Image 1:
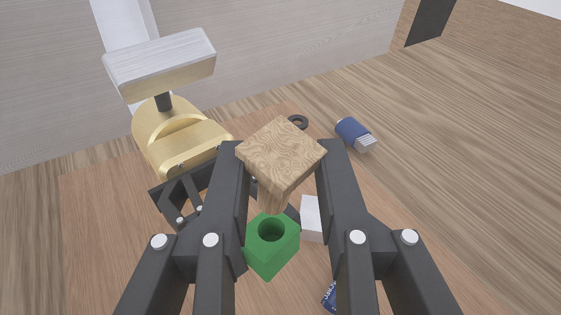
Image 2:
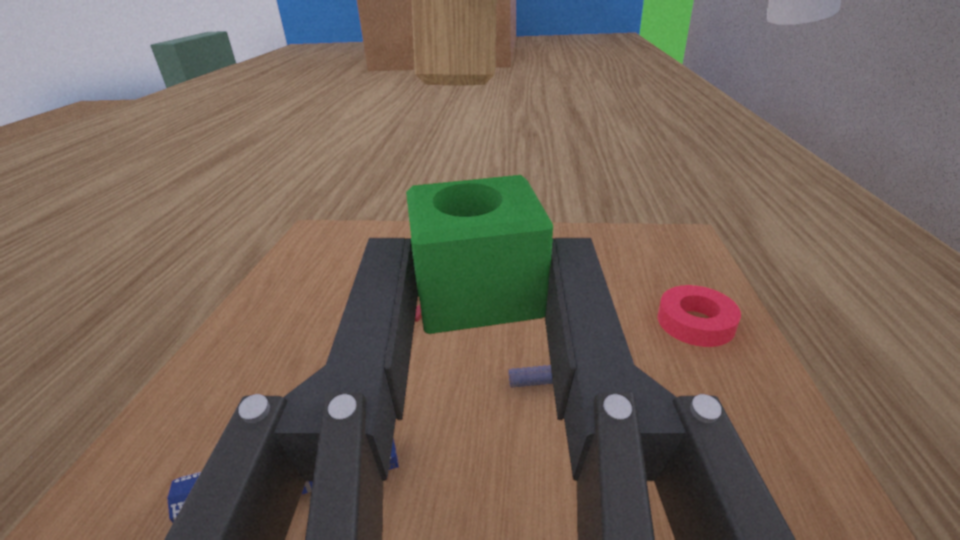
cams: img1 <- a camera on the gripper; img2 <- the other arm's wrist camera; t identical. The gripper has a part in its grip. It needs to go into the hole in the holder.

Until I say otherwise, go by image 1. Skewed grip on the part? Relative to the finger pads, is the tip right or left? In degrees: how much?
Left, 7°
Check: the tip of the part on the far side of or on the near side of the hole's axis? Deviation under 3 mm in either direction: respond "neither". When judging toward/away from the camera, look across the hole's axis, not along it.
neither
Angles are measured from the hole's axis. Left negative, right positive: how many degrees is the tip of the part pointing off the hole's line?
-6°
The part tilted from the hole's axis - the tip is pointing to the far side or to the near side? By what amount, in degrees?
Far side, 13°
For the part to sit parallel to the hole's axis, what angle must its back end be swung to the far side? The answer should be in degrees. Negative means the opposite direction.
+13
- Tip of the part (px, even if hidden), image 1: [272, 202]
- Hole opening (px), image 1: [271, 229]
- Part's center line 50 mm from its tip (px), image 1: [282, 148]
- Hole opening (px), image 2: [467, 199]
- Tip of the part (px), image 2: [455, 84]
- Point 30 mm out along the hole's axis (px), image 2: [461, 66]
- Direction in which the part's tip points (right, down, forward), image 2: [-0.01, 0.92, 0.39]
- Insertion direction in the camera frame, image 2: [0.02, 0.80, 0.60]
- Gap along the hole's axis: 26.3 mm
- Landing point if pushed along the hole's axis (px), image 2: [461, 198]
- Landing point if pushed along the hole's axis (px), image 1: [273, 228]
